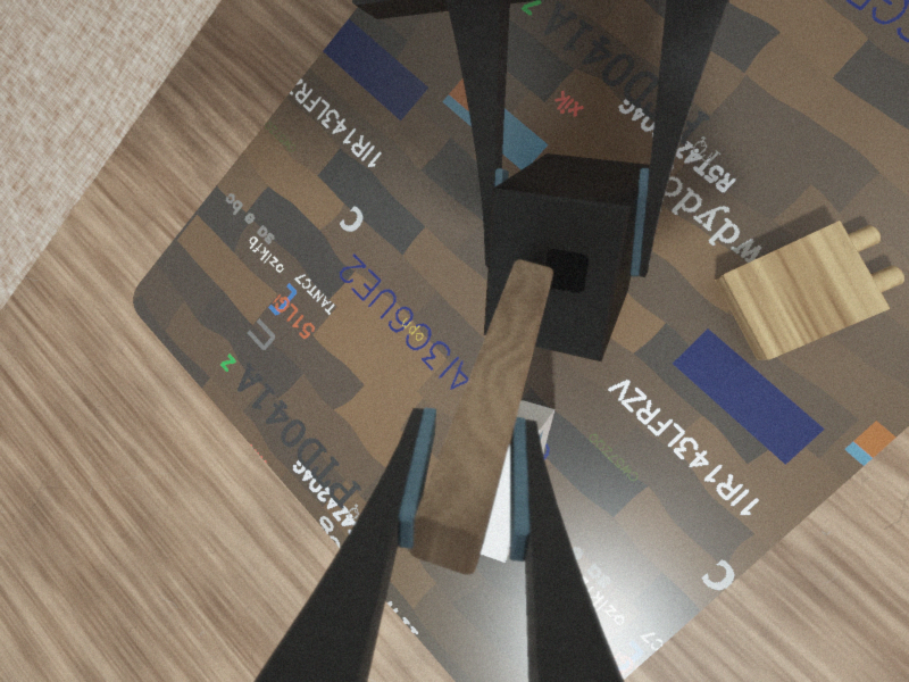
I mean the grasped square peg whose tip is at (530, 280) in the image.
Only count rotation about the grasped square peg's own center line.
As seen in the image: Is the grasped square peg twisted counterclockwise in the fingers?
No
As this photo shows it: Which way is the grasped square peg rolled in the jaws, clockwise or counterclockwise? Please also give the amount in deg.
Clockwise, 6°
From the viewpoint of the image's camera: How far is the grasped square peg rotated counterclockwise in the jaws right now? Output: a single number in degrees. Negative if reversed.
-6
